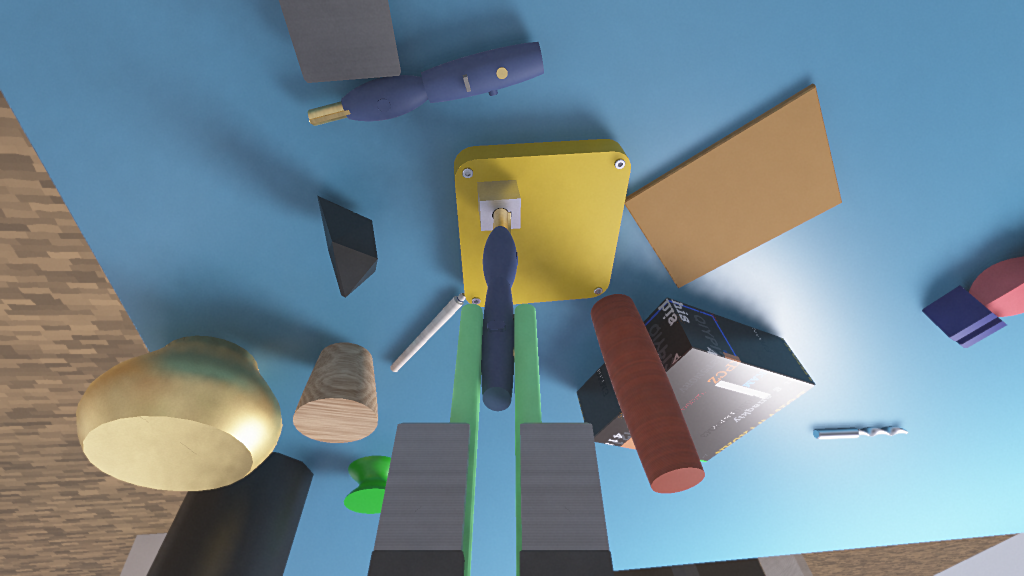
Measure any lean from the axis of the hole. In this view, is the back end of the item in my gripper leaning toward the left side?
Yes

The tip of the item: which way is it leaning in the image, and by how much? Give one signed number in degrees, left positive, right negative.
-6.6°

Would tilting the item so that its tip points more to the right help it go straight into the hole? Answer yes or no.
no

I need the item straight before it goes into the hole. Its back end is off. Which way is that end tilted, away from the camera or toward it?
Toward the camera.

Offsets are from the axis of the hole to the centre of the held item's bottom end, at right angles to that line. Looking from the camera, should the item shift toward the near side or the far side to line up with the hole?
Far side

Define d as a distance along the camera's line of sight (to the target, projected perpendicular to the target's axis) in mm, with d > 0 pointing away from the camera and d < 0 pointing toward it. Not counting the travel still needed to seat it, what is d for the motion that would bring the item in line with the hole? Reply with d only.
1.7
